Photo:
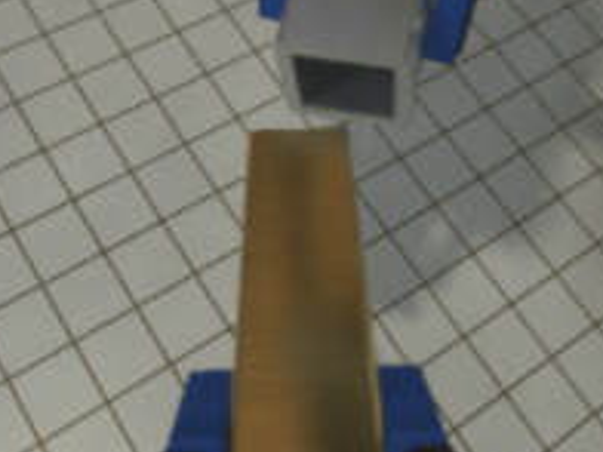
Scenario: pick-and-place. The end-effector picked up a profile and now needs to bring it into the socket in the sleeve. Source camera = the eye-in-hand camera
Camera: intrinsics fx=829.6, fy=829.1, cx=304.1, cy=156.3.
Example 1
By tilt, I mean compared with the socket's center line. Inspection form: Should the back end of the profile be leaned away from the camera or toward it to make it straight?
The back end should be leaned 32° away from the camera.
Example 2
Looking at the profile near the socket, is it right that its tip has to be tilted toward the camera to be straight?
Yes
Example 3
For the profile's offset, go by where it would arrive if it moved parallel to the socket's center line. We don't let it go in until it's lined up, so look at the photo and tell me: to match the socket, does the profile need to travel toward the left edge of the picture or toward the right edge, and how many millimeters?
Toward the right edge, 5.0 mm
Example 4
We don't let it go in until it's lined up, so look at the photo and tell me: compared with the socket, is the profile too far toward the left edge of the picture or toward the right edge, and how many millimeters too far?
Toward the left edge, 5.0 mm
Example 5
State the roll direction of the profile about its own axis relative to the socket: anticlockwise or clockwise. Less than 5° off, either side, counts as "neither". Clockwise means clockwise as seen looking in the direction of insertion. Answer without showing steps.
neither
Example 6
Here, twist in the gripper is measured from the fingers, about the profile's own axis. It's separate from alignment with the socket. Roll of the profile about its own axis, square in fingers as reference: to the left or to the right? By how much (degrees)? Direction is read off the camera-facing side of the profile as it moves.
0°
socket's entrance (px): (345, 89)
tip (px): (299, 170)
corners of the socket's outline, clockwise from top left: (290, 53), (395, 69), (395, 121), (301, 106)
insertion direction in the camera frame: [0.23, -0.88, 0.42]
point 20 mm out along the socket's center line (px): (324, 173)
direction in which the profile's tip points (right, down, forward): [-0.02, -0.57, 0.82]
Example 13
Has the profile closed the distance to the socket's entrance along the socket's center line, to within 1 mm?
no
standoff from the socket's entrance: 20.3 mm
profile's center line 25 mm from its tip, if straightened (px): (268, 286)
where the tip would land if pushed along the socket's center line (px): (321, 85)
